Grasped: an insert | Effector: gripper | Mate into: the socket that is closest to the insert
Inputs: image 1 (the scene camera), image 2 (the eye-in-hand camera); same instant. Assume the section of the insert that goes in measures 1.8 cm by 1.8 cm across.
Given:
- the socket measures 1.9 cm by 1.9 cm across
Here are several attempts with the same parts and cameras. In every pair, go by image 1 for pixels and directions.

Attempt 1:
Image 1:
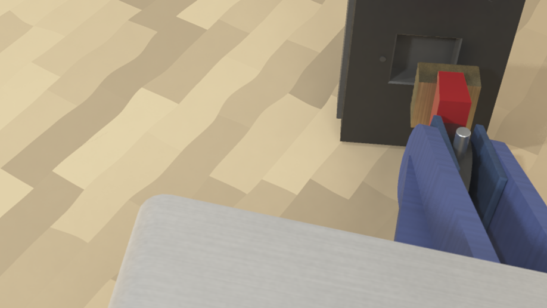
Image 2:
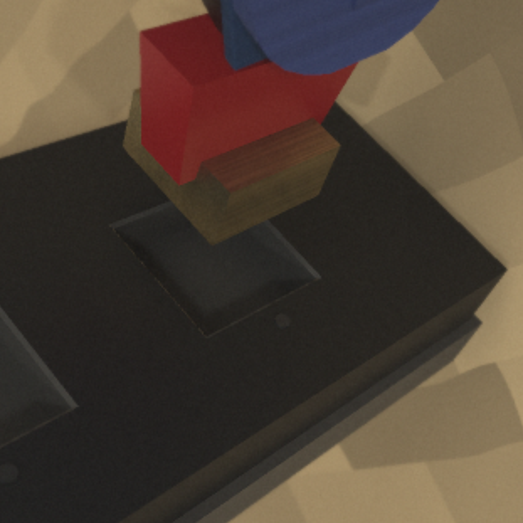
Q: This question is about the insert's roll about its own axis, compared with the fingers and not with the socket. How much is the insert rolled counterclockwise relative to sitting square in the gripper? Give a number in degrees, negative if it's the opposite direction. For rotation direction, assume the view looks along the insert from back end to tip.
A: 11

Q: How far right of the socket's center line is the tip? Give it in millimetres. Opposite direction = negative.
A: 5.4

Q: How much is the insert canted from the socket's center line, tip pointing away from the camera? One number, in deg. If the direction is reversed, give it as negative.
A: 2

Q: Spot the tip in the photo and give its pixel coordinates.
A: [443, 85]

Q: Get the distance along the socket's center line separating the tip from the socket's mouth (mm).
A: 6.8

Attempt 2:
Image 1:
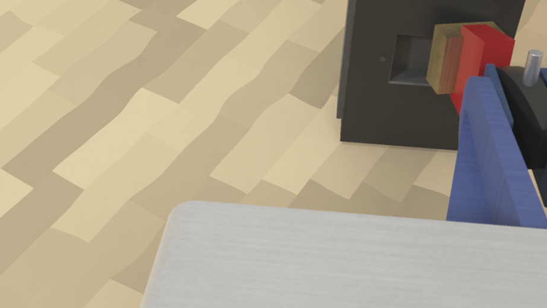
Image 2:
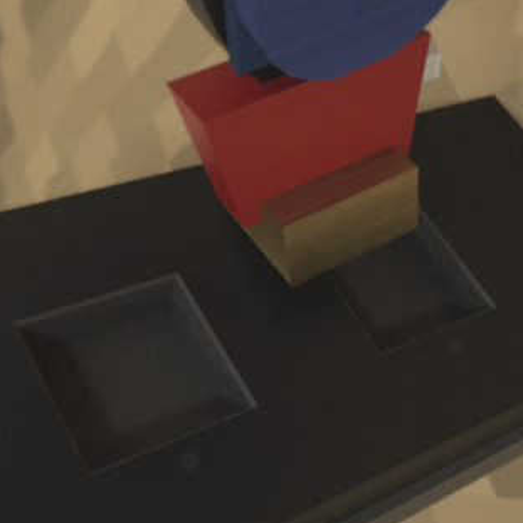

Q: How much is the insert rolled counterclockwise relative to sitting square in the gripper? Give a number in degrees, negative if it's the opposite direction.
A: 0

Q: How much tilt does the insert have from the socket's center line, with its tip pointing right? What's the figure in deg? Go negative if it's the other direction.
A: -19

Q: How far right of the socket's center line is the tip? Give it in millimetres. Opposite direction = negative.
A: 10.3

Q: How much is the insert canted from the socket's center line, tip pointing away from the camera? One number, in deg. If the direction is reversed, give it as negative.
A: 10

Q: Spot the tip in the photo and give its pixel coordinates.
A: [457, 49]

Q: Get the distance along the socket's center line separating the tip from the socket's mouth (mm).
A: 4.5

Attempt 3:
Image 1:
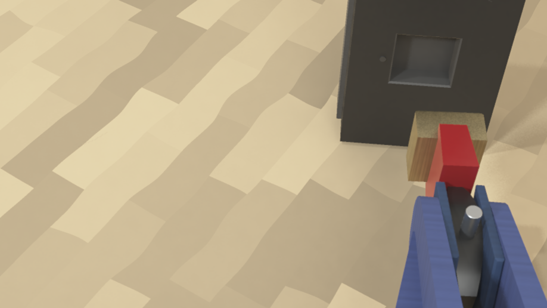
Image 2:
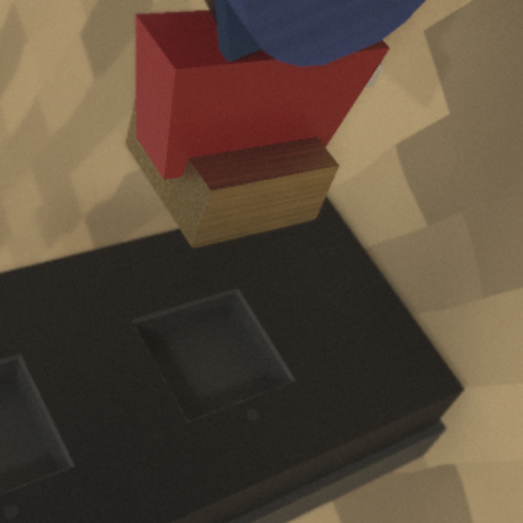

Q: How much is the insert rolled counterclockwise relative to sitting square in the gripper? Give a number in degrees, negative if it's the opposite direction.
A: 0

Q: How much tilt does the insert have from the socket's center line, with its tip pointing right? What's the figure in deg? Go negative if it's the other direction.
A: -2

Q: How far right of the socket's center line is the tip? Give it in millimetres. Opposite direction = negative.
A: 4.3

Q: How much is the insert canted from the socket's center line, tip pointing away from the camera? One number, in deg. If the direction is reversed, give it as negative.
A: -3

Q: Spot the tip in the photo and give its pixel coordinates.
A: [443, 133]

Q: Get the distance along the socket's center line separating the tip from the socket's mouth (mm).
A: 38.1

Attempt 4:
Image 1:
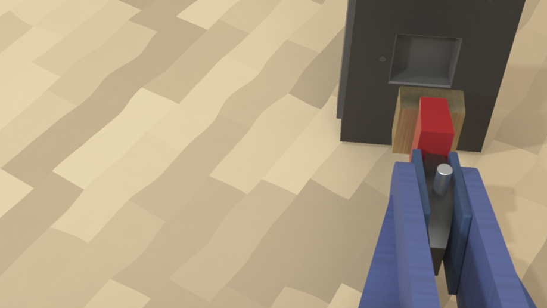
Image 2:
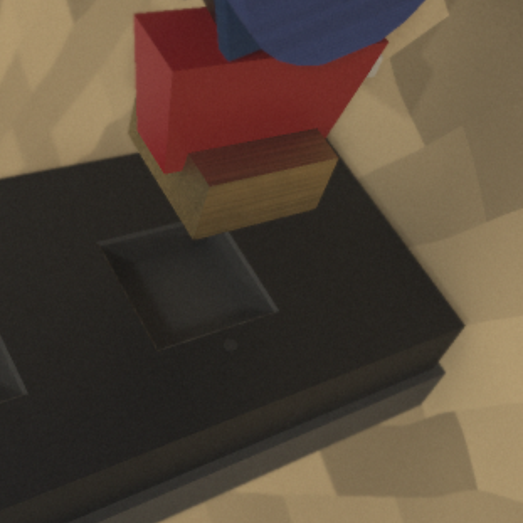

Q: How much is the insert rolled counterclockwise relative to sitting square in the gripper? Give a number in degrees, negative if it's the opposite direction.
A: 0

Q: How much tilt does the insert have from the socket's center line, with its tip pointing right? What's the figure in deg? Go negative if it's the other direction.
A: 0

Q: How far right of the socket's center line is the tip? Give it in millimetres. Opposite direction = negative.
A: 0.0

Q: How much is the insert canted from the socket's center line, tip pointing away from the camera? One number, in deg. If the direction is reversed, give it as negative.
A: 0

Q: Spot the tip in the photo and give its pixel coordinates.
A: [426, 109]

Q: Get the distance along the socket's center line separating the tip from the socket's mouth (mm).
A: 21.6

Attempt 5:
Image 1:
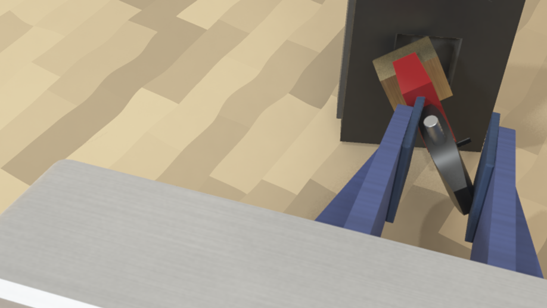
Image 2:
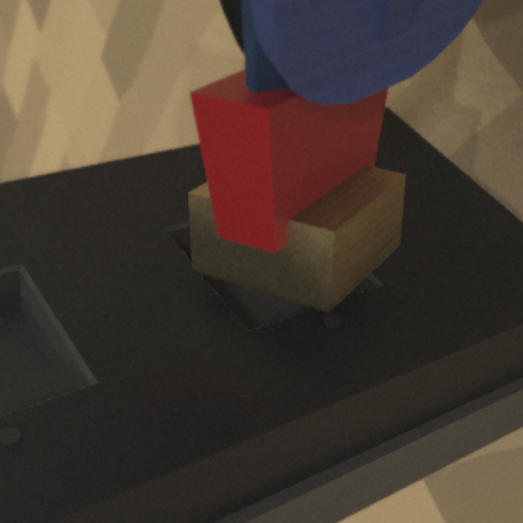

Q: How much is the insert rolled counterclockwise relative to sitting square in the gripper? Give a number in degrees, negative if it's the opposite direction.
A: 25

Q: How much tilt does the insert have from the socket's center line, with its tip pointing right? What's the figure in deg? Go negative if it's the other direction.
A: -15

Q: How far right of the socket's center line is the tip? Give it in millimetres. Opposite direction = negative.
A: -5.0

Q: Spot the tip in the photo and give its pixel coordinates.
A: [407, 66]

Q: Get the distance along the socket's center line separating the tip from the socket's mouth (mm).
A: 3.3

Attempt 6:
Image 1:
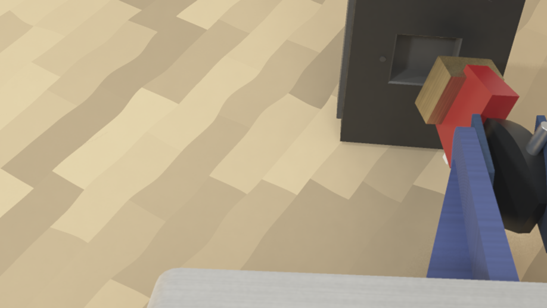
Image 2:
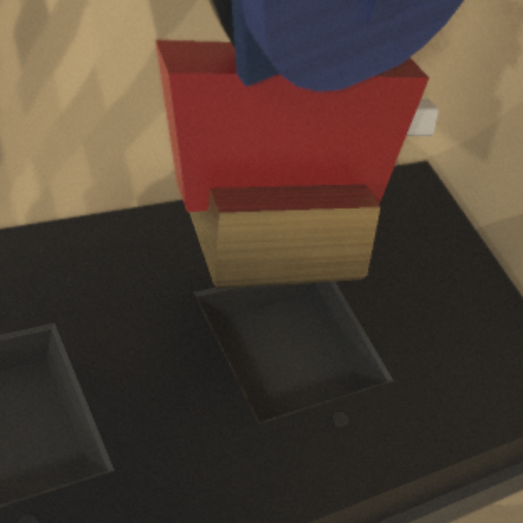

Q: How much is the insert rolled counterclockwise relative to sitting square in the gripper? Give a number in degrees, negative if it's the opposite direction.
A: -19

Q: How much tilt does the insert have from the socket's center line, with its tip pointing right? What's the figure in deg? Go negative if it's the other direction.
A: -19

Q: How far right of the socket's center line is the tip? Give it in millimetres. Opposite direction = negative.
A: 7.8

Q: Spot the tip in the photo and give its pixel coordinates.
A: [451, 79]

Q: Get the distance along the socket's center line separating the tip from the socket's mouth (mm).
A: 11.0
